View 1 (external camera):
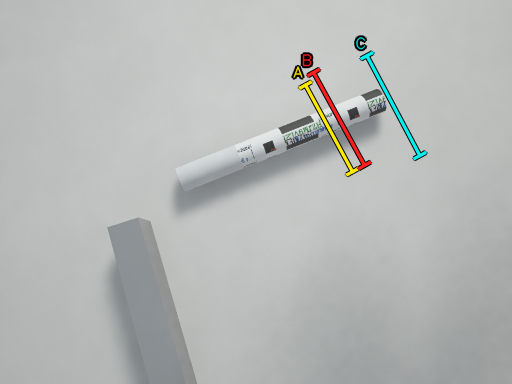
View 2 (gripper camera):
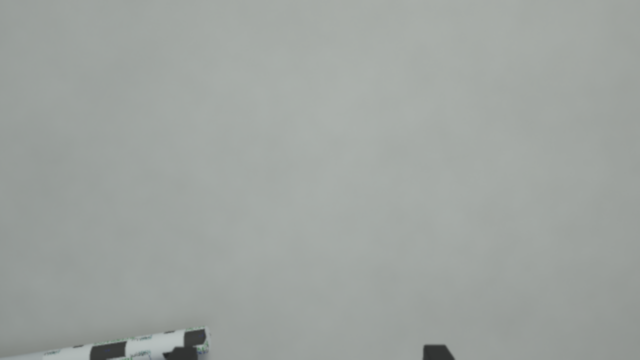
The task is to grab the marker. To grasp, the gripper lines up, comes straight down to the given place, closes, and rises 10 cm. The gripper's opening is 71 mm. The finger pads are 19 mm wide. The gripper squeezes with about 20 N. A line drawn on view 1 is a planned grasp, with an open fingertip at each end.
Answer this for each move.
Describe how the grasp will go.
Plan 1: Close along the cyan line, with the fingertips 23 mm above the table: The fingers miss it, and close on air.
